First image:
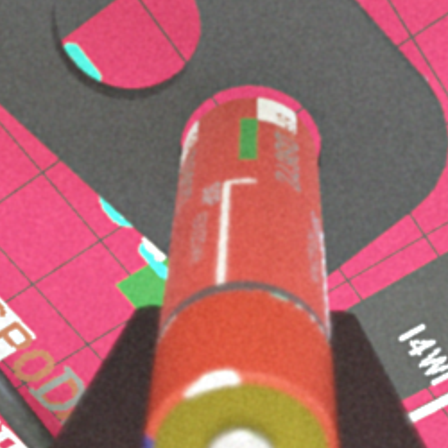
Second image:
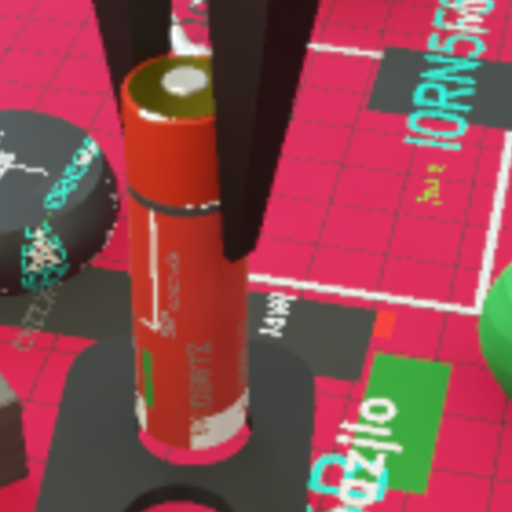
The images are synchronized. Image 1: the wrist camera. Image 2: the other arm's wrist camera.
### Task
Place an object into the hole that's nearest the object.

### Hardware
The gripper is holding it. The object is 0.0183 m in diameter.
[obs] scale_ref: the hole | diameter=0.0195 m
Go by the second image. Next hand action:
It's lined up and straight, so guide it straight in.
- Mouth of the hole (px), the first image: [250, 154]
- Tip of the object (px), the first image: [249, 160]
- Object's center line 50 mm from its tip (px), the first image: [243, 366]
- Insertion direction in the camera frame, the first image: [0.04, -0.60, 0.80]
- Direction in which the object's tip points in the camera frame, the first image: [0.04, -0.60, 0.80]
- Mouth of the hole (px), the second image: [194, 423]
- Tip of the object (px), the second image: [192, 411]
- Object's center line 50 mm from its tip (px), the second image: [187, 170]
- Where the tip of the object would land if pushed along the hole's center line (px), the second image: [192, 425]
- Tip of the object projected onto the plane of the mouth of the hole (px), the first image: [249, 151]

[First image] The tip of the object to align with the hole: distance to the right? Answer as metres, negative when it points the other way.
+0.0001
